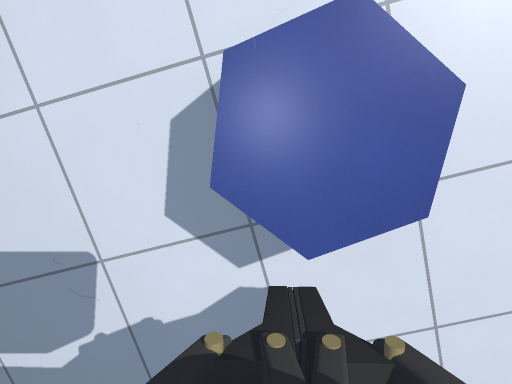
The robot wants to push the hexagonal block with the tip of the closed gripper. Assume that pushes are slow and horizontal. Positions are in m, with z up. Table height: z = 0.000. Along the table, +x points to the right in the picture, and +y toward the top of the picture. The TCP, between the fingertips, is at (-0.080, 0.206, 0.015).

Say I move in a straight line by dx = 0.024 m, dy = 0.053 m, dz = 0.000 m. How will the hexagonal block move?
It slides, and turns counterclockwise by about 25° (seen from above).

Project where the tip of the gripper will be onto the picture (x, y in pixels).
(378, 153)

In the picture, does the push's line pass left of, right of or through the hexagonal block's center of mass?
Right of it

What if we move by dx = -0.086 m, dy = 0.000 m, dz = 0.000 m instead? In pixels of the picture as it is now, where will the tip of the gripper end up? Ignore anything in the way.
(43, 303)

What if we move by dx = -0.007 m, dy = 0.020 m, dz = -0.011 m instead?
(271, 240)

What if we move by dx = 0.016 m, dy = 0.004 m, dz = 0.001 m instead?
(340, 299)
